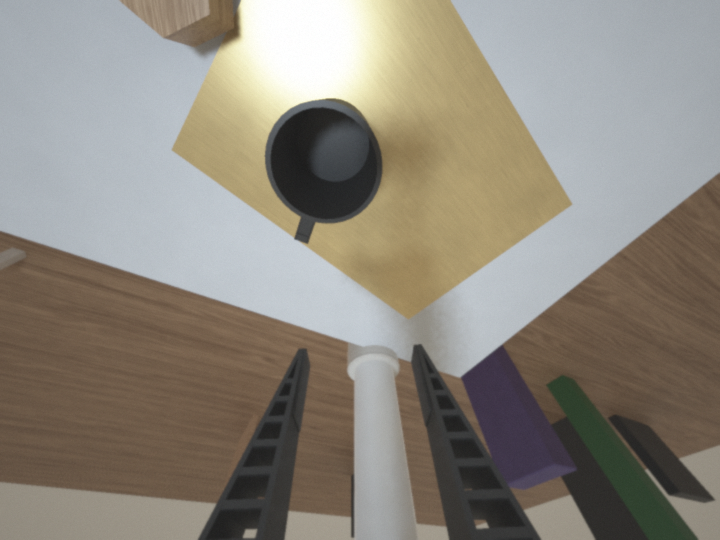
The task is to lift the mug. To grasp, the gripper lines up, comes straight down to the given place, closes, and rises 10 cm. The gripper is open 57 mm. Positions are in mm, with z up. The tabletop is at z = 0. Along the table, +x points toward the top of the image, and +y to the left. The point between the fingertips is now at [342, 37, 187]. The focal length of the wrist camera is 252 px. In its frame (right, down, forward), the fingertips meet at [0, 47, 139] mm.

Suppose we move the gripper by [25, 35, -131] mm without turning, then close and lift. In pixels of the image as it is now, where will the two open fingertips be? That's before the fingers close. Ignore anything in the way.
[287, 218] and [349, 217]

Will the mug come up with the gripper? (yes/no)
yes
